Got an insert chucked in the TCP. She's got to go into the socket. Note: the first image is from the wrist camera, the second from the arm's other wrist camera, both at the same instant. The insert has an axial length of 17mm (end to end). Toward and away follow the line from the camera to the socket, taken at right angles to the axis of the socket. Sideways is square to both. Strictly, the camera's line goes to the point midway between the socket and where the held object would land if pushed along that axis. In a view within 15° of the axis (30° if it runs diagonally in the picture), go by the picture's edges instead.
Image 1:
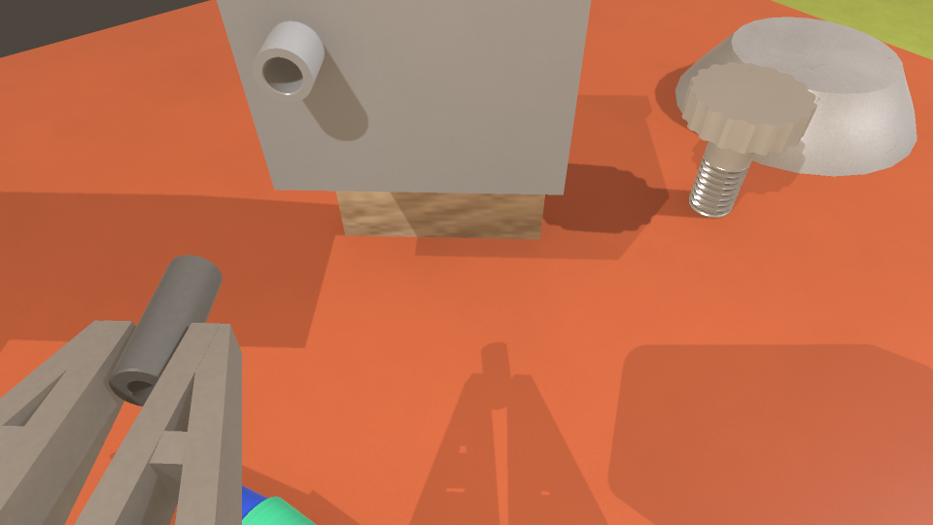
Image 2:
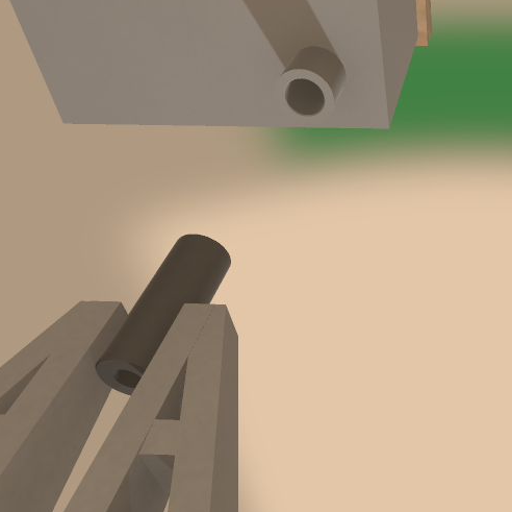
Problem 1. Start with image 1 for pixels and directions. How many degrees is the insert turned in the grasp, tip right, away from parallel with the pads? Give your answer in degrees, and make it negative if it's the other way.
-4
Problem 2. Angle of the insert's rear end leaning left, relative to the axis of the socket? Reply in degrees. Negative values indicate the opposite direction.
0
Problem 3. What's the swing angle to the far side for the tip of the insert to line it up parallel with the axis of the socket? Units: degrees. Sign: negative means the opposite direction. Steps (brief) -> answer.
If it were straight, the insert would be seen about 53° from end-on
It's seen about 47° from end-on
Its rear end leans 53 - 47 = 6° to the near side, so its tip points to the far side
Final answer: -6
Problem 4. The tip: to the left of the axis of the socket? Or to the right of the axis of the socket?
Right
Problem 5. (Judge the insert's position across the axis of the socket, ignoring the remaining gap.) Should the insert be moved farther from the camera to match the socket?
No
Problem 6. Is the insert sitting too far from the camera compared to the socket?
Yes
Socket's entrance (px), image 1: (282, 76)
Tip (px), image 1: (195, 274)
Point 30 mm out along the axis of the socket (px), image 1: (229, 186)
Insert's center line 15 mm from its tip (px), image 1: (150, 371)
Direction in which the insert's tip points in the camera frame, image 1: [-0.02, -0.67, 0.75]
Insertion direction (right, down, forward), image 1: [0.04, -0.73, 0.69]
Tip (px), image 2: (203, 254)
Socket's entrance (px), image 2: (304, 97)
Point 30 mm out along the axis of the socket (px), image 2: (248, 192)
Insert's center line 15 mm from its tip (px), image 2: (140, 359)
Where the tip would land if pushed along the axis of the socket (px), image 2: (302, 89)
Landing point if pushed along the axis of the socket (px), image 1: (284, 84)
